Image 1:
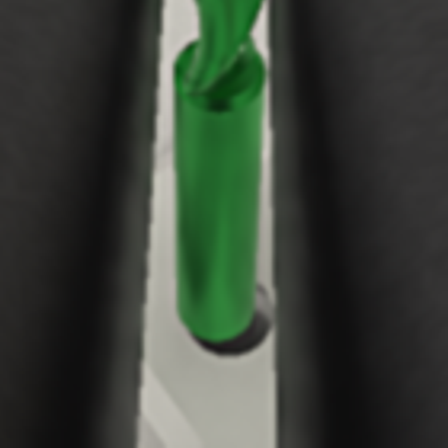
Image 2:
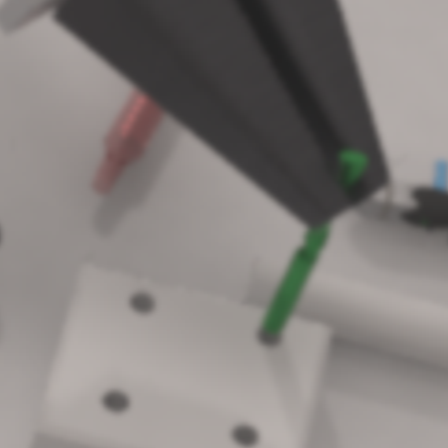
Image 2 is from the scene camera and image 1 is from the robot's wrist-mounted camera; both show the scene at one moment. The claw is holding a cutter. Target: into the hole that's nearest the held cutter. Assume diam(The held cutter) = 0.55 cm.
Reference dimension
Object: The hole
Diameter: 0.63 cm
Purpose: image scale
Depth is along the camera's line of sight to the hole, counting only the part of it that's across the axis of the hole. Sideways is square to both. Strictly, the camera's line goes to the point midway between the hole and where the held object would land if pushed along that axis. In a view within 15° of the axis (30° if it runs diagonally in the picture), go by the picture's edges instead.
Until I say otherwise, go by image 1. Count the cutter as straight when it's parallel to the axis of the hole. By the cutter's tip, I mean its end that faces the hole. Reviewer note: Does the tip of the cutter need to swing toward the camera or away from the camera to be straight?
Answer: The tip needs to swing 3° away from the camera.
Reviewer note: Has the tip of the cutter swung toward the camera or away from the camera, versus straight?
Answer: The tip has swung 3° toward the camera.
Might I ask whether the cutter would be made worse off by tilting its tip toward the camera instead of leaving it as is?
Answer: Yes
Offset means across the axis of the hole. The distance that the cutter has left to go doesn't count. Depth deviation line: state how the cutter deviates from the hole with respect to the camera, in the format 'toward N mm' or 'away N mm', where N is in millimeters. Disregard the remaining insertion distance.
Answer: toward 0.7 mm
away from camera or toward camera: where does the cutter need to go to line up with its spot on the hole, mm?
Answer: away from camera, 0.7 mm
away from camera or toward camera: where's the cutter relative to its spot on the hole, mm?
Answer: toward camera, 0.7 mm
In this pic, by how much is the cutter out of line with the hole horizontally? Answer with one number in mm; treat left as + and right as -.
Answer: +0.9 mm
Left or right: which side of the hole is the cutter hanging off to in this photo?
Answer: left
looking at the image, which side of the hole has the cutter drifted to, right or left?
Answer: left
